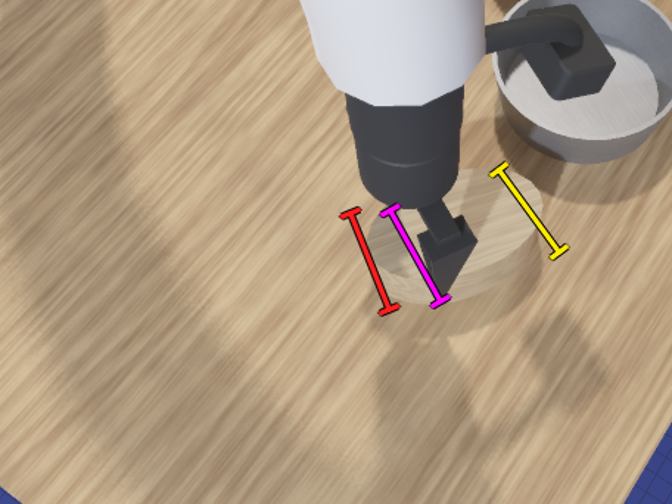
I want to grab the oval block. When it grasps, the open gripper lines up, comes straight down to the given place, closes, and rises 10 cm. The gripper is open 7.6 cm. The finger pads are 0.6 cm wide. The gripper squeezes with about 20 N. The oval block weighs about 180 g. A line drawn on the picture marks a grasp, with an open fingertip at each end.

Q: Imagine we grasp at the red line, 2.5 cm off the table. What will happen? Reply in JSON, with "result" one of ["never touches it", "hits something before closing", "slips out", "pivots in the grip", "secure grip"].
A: {"result": "slips out"}
